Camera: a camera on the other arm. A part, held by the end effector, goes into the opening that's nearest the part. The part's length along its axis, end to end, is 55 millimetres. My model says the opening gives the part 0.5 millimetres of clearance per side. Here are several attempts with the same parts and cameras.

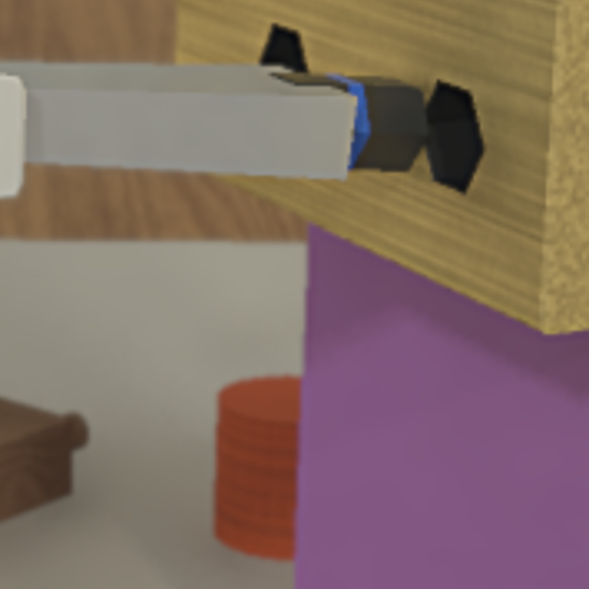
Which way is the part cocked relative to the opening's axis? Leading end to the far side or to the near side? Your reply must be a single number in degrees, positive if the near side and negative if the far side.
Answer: -1

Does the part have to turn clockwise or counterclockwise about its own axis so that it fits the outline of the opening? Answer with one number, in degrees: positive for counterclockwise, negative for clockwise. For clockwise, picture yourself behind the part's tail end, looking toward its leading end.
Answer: 0

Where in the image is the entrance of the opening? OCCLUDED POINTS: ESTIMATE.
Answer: [451, 136]

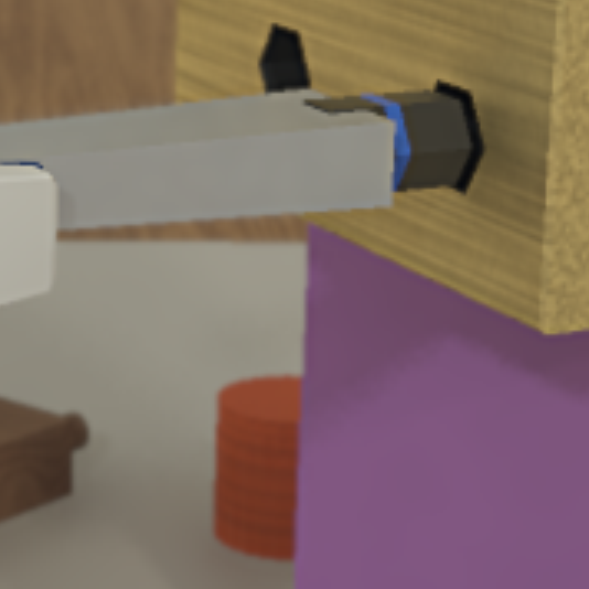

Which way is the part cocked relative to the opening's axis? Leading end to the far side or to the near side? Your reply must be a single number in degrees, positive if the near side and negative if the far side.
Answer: 0

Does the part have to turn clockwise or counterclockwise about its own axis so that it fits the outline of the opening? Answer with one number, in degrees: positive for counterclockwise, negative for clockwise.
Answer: 0

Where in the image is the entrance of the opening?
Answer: [451, 136]

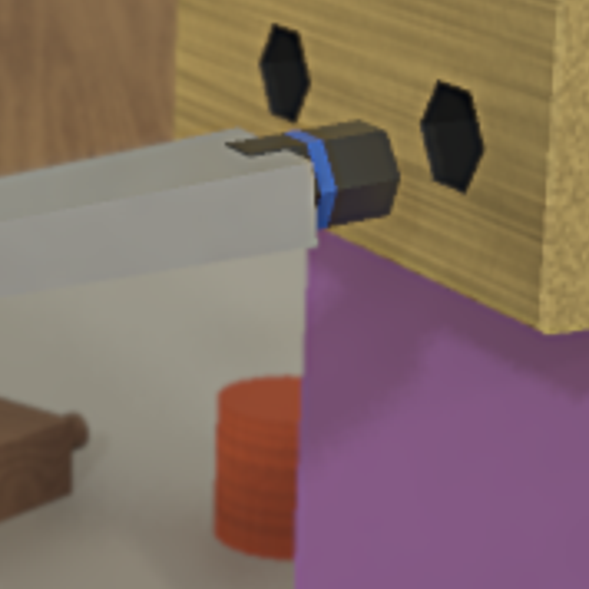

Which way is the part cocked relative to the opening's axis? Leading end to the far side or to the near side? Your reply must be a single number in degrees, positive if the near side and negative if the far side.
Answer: 4

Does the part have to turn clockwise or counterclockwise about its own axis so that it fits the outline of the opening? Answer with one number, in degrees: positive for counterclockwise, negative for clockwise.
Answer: -1

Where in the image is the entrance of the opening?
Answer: [451, 136]

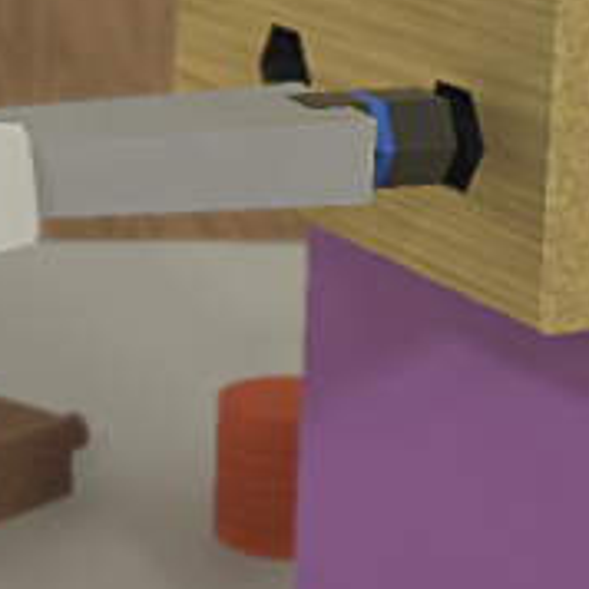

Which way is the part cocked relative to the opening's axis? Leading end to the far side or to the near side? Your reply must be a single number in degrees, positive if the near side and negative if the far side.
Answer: 2

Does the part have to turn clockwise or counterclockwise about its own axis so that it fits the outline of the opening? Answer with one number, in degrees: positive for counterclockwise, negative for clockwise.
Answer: 1

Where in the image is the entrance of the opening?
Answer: [451, 136]

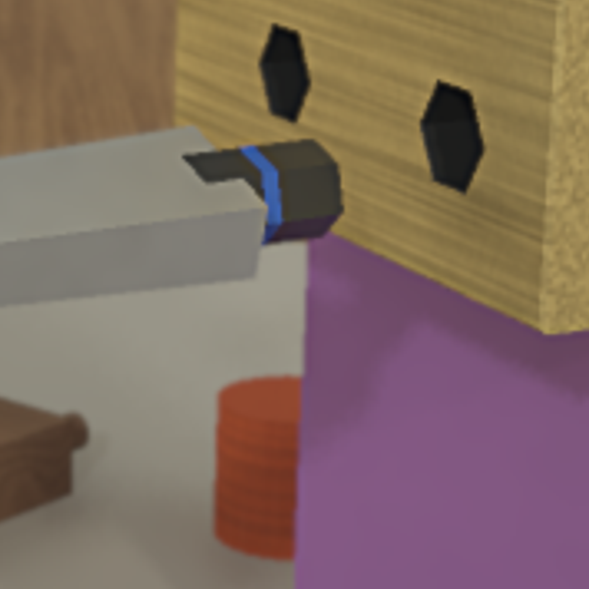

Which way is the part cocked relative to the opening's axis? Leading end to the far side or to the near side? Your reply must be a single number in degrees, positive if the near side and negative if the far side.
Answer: 0

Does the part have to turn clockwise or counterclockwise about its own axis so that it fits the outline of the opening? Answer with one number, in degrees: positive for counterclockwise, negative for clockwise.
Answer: 17

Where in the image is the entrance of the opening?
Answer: [451, 136]

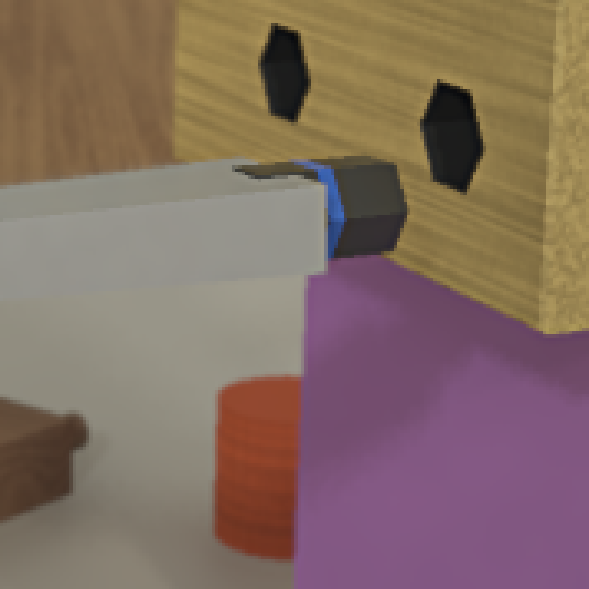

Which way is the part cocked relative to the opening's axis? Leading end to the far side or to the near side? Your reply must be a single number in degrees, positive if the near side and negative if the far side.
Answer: 0

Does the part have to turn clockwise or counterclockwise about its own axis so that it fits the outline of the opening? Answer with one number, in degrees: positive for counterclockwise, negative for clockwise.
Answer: -3

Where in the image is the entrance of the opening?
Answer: [451, 136]
